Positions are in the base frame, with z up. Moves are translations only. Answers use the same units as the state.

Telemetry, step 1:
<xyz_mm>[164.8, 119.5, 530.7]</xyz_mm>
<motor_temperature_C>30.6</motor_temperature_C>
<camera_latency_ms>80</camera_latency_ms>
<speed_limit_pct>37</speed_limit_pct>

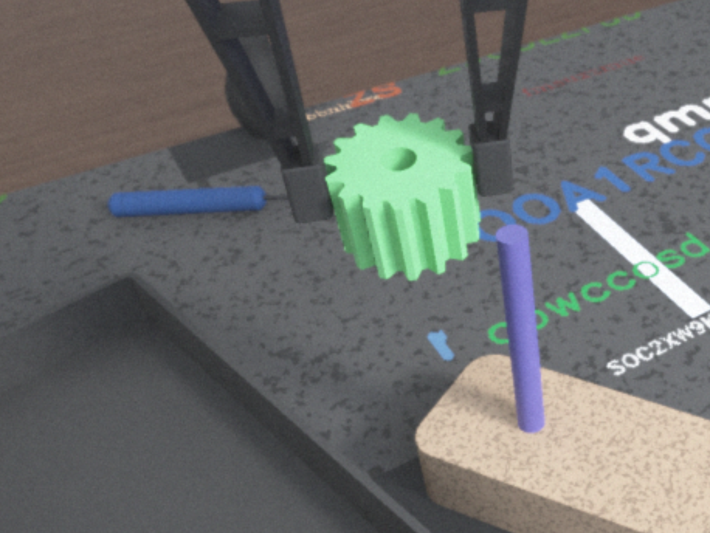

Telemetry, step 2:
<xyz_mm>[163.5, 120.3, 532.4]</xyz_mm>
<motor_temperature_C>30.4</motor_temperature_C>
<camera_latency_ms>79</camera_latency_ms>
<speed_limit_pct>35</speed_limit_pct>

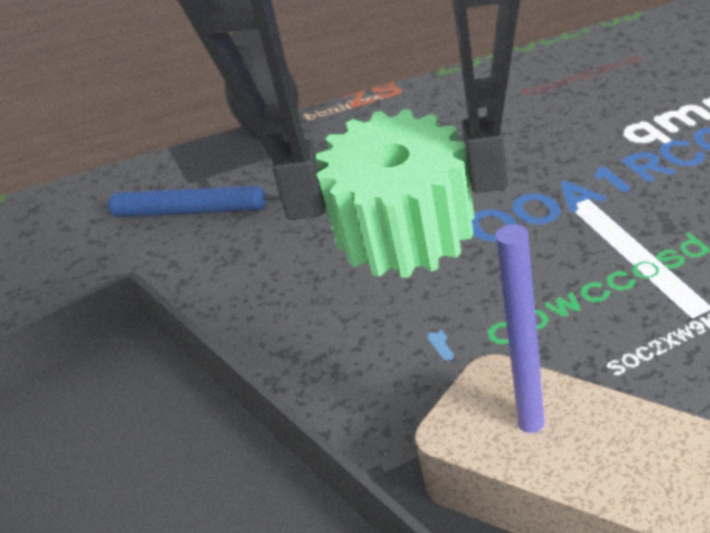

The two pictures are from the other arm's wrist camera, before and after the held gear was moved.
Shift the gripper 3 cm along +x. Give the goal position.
[193.5, 120.3, 532.4]

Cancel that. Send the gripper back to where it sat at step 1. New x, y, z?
[164.8, 119.5, 530.7]
